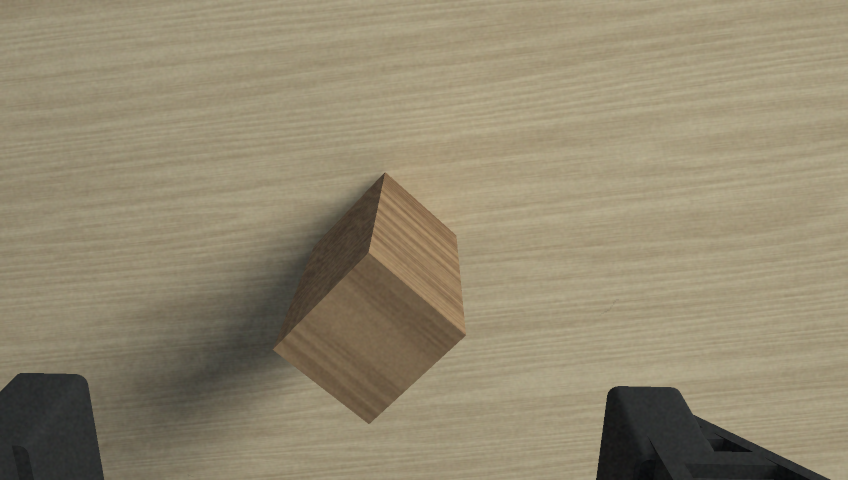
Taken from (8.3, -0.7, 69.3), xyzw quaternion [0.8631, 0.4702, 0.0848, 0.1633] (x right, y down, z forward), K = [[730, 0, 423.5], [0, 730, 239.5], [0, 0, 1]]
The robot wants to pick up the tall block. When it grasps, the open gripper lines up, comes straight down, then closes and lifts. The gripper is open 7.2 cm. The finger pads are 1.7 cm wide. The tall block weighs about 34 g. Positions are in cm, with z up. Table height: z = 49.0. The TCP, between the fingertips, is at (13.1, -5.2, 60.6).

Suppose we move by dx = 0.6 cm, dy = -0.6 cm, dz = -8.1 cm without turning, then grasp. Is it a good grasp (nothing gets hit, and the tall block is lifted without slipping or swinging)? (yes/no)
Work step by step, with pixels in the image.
Open fingertips: (235, 263) and (521, 269)
Their height above the table: 3.5 cm
Way in: clear.
The fingers overlap it by 2.7 cm from their tips.
Width at the pads: 4.1 cm
Once gripped, the pads press on it about 10° from head-on.
Weight: about 34 g
Center of mass: (378, 284), 0.7 cm horizontally from the middle of where it's gripped
The pads can hold that.
Answer: yes

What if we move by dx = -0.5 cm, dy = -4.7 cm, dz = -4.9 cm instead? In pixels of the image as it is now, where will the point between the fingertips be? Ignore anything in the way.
(181, 380)

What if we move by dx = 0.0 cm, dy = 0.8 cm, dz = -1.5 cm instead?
(401, 357)
